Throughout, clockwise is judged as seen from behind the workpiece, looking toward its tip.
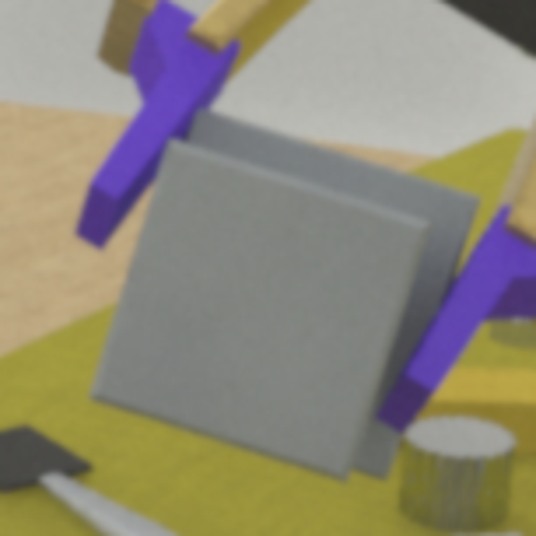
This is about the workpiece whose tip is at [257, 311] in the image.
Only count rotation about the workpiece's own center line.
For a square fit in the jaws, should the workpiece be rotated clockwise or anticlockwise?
Anticlockwise
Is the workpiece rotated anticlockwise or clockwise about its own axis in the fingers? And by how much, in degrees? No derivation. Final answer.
Clockwise, 13°
